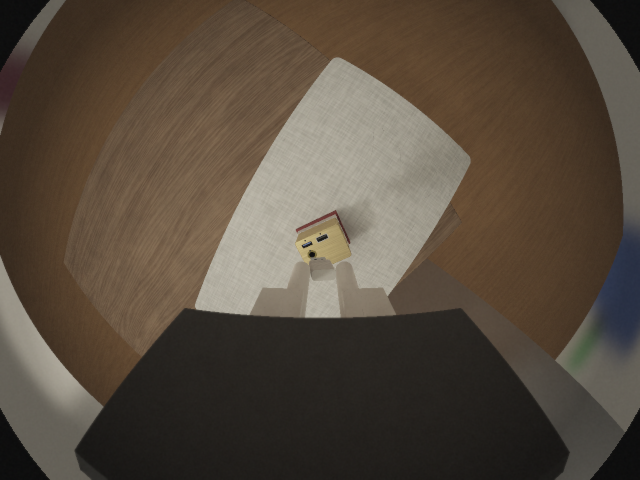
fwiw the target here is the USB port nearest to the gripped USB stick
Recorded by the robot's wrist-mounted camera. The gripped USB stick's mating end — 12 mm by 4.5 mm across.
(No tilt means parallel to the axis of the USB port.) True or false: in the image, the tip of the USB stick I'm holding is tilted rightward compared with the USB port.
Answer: False
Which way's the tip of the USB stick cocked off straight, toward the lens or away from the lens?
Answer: Away
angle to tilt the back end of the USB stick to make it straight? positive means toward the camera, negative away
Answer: -4°
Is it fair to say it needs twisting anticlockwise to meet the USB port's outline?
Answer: Yes
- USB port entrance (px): [322, 238]
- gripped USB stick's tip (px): [317, 259]
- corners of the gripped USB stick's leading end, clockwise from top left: [310, 257], [325, 256], [325, 262], [310, 262]
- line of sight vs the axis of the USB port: 16°
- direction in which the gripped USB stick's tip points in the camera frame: [-0.13, -0.22, 0.97]
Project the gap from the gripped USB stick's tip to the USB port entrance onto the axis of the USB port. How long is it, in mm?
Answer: Hard to tell from this far: about 48 to 74 mm. A closer look would help.
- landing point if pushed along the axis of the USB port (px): [319, 236]
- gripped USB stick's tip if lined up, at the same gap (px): [322, 261]
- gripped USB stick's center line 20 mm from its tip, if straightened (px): [317, 269]
